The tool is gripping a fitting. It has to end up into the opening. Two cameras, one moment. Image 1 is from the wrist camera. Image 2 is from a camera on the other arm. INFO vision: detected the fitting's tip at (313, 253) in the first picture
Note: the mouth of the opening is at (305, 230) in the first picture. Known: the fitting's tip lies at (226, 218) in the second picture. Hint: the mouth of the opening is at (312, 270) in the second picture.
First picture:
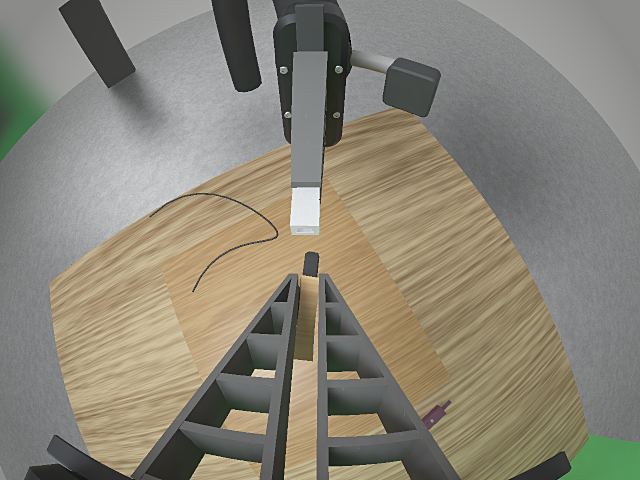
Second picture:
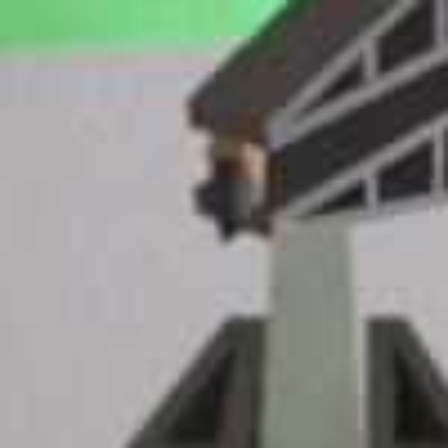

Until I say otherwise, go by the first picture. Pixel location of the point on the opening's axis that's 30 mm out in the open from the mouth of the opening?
(302, 309)
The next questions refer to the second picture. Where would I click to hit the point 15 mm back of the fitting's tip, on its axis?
(236, 163)
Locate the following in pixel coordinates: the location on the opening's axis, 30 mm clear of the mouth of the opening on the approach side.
(311, 139)
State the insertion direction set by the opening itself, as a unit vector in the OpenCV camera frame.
[0.04, 0.46, -0.89]
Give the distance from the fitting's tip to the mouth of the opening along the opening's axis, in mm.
5.7
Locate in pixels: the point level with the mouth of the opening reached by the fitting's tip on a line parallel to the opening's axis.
(223, 247)
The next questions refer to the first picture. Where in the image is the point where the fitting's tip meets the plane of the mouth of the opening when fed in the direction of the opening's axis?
(313, 240)
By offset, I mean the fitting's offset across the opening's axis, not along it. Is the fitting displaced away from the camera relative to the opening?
Yes
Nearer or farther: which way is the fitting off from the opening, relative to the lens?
Farther
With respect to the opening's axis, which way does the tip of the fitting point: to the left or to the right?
Right
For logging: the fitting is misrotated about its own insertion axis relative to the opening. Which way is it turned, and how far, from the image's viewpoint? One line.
clockwise 13 degrees
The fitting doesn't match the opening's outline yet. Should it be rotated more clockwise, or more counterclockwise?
It should be rotated more counterclockwise.
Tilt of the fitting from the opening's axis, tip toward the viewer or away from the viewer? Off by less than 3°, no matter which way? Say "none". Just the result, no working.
none
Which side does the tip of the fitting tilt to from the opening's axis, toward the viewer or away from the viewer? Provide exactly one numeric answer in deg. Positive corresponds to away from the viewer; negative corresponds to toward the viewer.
0
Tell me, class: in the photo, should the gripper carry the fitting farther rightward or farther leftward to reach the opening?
It should carry it farther leftward.
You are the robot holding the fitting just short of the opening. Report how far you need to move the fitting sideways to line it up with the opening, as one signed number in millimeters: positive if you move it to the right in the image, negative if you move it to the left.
-3.3 mm
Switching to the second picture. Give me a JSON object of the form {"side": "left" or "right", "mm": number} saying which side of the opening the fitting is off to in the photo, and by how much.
{"side": "left", "mm": 8.7}
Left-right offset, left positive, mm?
8.7 mm
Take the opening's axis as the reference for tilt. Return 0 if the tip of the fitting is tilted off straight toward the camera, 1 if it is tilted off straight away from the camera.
0
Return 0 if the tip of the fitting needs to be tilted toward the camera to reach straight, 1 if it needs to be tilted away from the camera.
1
